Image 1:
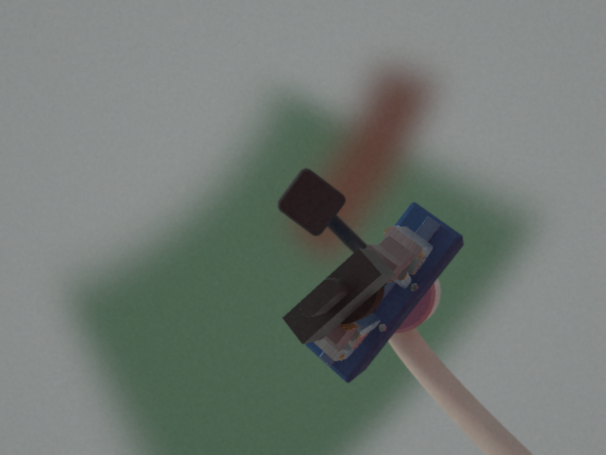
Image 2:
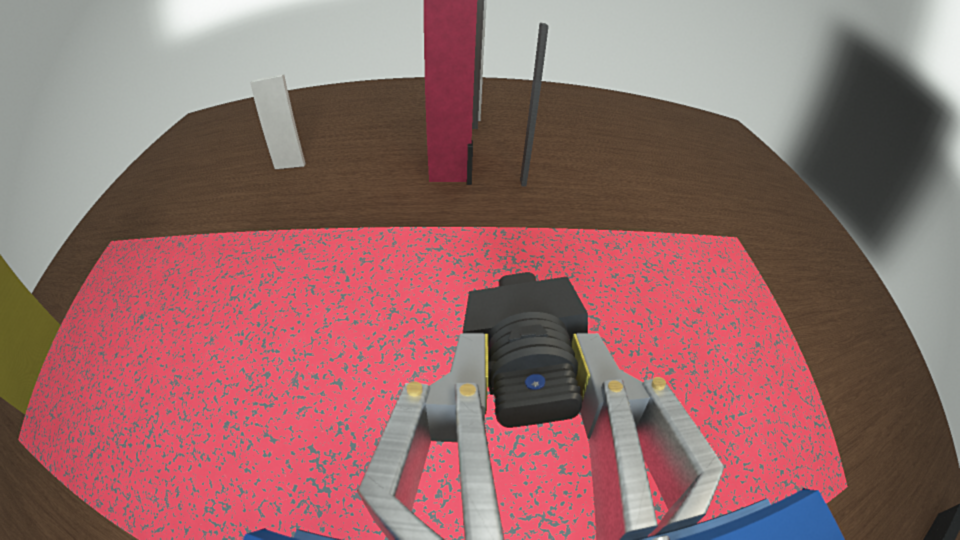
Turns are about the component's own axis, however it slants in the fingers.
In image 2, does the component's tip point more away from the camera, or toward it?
Away

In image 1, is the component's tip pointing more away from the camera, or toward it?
Toward

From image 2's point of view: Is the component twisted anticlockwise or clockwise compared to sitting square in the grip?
Anticlockwise
